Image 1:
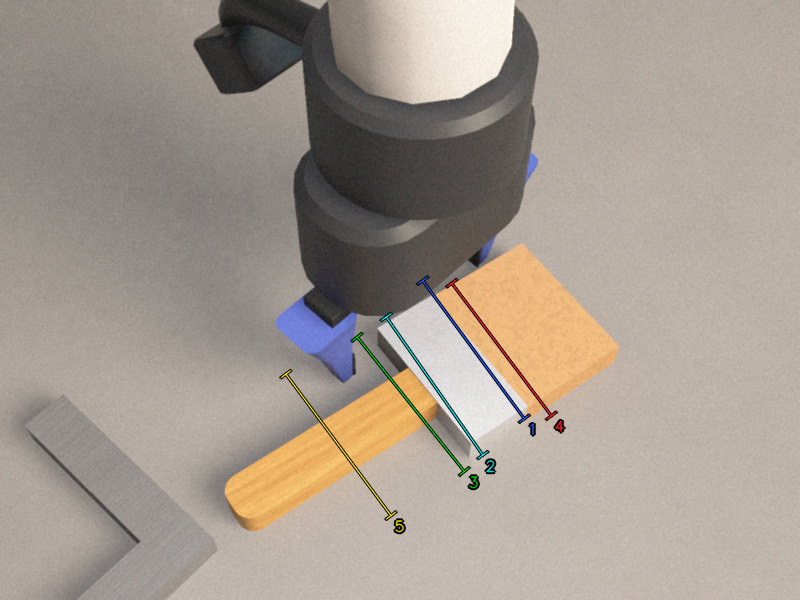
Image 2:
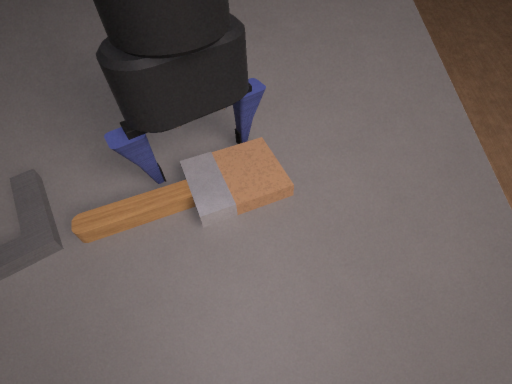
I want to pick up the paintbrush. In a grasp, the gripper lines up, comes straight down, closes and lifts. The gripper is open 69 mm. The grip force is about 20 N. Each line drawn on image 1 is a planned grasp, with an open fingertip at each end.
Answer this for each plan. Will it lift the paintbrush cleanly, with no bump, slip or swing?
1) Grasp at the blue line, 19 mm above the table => No.
